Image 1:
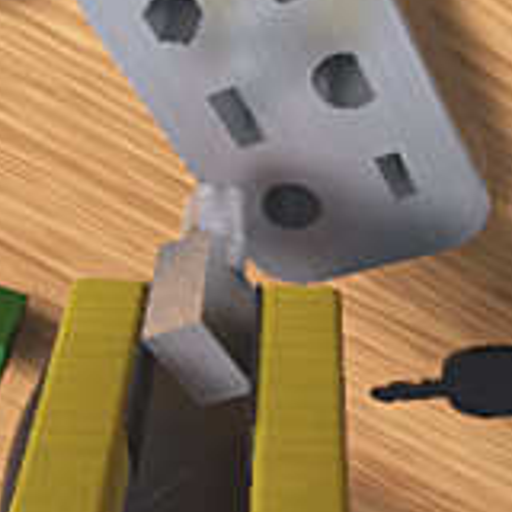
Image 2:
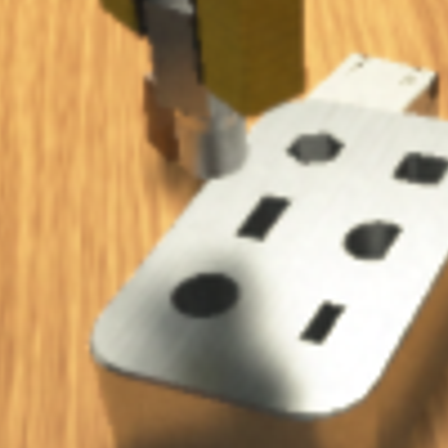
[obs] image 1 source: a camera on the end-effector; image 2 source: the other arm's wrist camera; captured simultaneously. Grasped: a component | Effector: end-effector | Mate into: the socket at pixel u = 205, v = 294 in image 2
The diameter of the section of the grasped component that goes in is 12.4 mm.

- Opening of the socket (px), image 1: x=291, y=206
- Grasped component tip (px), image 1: x=218, y=207
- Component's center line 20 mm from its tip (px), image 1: x=209, y=286
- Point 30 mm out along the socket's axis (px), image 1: x=275, y=316
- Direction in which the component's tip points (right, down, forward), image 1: [0.04, -0.60, 0.80]
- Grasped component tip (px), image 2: x=214, y=158
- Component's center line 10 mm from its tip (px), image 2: x=210, y=113
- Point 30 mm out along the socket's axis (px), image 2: x=182, y=156
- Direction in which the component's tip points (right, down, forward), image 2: [0.00, 0.67, 0.74]
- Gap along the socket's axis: 16.9 mm
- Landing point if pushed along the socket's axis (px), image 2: x=225, y=232
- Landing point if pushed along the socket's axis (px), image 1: x=232, y=150
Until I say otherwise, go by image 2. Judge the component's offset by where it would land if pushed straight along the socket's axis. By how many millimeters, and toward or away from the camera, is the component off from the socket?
17.6 mm away from the camera.
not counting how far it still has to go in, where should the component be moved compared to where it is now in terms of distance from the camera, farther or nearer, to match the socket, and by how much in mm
nearer, 17.6 mm
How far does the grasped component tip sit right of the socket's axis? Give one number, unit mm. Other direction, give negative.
5.5
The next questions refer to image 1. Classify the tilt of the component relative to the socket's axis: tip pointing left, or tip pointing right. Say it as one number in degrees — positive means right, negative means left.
-5
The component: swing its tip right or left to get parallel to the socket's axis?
Right
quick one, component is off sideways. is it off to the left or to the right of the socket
to the left
